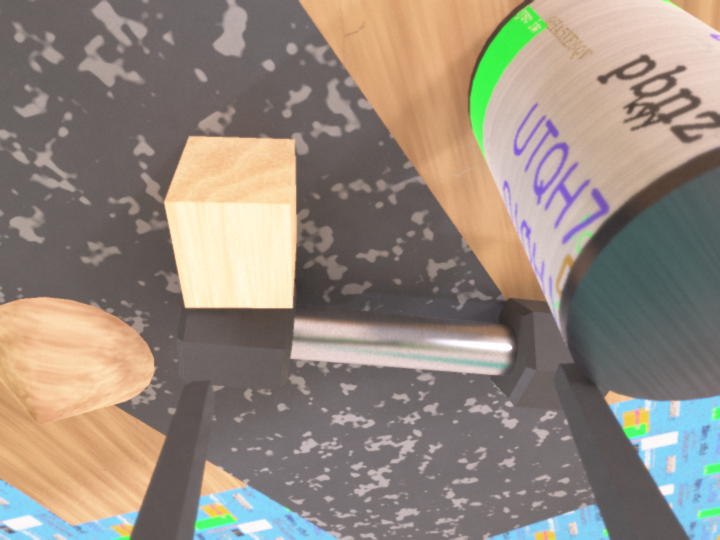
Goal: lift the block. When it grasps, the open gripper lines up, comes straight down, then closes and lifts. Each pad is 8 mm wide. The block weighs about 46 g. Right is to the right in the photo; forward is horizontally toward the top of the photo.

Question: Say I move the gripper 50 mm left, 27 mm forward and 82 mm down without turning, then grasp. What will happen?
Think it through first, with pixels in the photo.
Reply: Open fingertips: (85, 145) and (354, 136)
Their height above the table: 19 mm
Way in: clear.
Between the pads: nothing. They close 3 mm to the side of it.
Answer: The fingers miss it, and close on air.

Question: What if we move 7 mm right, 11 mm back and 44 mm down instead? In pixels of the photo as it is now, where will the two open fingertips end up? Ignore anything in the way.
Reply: (259, 299) and (528, 287)

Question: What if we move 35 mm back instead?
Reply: (232, 460) and (530, 444)

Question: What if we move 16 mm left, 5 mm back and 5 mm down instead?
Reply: (160, 385) and (490, 369)

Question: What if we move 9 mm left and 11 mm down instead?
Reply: (187, 358) and (513, 342)
